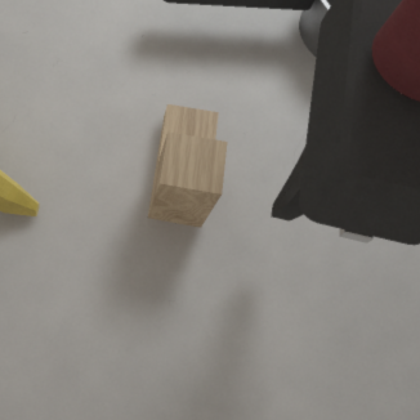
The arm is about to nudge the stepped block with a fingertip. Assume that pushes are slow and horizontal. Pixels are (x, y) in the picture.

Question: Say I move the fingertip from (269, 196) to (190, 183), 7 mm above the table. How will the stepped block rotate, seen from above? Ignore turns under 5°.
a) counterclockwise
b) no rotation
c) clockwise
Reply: b
